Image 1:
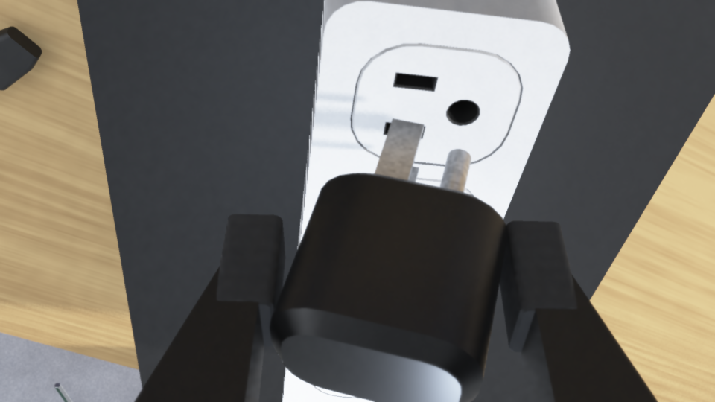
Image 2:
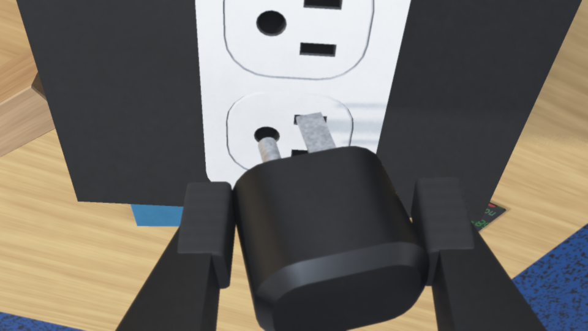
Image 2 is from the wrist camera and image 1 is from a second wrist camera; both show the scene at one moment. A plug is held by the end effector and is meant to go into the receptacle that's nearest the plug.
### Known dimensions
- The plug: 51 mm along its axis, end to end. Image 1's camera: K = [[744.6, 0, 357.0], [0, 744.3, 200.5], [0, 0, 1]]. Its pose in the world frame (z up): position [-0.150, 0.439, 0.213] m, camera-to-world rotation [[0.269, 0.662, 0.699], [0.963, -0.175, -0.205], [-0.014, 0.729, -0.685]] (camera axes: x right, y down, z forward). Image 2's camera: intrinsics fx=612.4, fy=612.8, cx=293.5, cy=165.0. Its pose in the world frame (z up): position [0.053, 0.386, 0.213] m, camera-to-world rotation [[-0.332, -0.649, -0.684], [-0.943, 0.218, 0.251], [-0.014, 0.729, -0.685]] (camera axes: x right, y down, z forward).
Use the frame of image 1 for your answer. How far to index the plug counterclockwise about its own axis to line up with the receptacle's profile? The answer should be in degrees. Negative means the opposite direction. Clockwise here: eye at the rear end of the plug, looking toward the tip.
-6.1

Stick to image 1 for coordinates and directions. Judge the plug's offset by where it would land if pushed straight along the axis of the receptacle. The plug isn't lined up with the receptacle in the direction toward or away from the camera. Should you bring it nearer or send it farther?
Nearer

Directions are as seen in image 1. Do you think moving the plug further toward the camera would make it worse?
No

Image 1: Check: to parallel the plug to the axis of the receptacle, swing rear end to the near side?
yes

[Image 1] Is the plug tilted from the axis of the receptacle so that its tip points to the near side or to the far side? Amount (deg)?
2.1 degrees to the near side

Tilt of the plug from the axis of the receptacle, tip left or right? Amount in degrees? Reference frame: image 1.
14.4 degrees right
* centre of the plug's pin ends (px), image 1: [431, 149]
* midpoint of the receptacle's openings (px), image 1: [434, 109]
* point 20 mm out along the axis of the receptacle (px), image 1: [440, 179]
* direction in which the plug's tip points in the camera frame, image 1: [0.26, -0.75, 0.61]
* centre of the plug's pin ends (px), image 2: [289, 139]
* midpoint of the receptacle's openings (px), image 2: [289, 137]
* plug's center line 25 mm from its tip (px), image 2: [314, 208]
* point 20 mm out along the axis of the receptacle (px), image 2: [287, 194]
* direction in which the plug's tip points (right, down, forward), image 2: [-0.22, -0.65, 0.73]
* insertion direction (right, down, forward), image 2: [0.01, -0.73, 0.68]
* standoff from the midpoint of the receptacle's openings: 6.2 mm
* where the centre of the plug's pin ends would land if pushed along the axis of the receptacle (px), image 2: [290, 122]
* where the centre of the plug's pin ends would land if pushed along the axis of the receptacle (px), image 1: [429, 129]

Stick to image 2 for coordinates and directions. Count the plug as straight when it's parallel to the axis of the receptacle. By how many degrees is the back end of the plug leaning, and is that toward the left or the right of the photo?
13.6°, toward the right.

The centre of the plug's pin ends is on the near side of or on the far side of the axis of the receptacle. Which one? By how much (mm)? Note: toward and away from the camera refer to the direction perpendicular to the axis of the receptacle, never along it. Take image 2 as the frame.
5.3 mm to the near side
